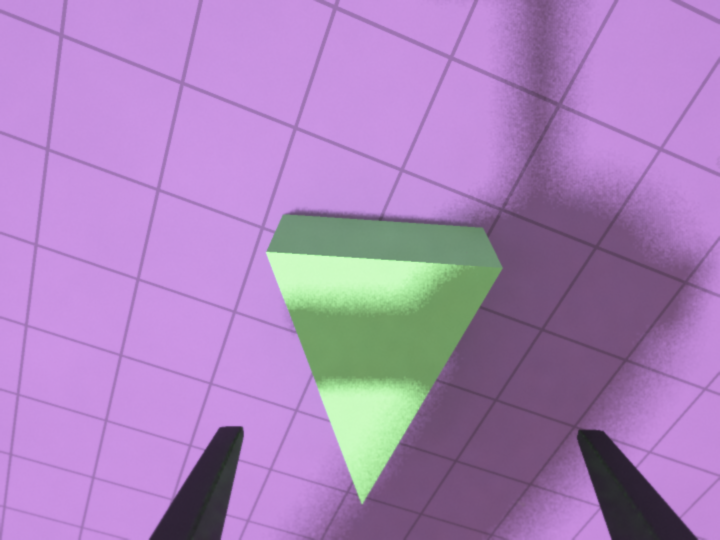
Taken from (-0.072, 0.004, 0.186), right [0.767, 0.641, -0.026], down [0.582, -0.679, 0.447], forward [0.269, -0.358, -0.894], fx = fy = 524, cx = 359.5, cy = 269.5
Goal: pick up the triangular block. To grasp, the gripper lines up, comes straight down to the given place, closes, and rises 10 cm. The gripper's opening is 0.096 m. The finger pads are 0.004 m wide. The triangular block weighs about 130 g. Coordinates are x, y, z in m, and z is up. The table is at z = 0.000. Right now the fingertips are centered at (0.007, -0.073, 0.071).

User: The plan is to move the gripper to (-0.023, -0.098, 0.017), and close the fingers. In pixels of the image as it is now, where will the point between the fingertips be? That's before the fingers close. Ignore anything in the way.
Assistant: (298, 327)

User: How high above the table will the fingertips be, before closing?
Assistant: 0.017 m

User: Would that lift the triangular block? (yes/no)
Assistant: no

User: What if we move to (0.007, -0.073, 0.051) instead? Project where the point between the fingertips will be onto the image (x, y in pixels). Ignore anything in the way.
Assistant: (405, 386)

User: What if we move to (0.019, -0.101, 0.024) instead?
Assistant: (377, 400)

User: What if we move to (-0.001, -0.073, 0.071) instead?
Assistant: (386, 417)

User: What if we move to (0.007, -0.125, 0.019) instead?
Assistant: (316, 411)

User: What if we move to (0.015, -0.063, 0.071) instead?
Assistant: (455, 425)

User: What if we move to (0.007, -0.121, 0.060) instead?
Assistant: (312, 487)

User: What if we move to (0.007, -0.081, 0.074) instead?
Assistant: (390, 456)
